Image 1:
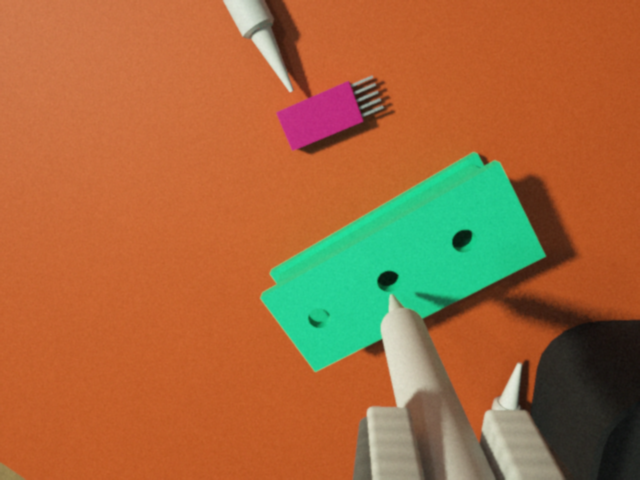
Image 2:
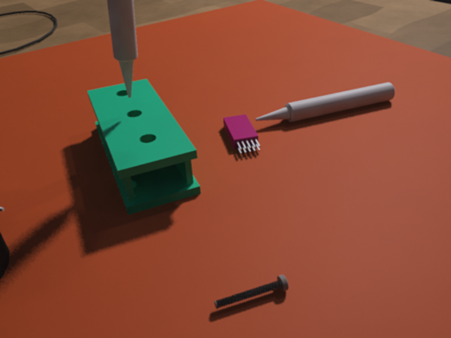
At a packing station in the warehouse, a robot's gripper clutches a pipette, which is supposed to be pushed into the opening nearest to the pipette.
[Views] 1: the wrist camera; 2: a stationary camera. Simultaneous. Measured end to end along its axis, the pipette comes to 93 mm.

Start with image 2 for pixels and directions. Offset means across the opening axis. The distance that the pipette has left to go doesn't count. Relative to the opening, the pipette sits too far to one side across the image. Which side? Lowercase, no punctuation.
left

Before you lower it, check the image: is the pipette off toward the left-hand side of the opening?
Yes

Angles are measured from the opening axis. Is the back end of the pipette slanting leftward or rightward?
It slants rightward.

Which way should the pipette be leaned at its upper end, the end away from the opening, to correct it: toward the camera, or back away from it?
Back away from it

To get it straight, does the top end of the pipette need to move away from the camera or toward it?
Away

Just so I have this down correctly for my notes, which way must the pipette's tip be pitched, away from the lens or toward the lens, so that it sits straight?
Toward
